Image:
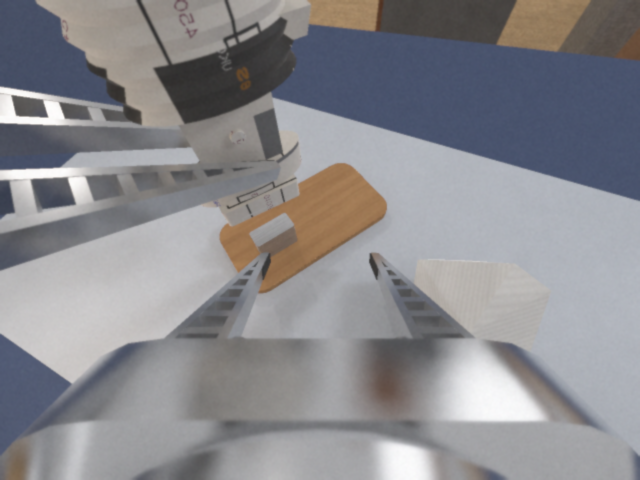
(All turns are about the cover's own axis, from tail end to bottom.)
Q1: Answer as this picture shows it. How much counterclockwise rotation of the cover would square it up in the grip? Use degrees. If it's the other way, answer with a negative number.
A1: 5
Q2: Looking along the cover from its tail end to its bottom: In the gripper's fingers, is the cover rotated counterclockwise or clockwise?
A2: clockwise
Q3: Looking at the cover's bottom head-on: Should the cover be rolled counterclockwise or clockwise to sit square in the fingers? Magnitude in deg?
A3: clockwise, 5 deg
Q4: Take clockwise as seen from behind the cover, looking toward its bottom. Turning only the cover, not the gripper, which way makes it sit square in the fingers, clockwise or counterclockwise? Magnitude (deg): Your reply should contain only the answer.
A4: counterclockwise, 5 deg
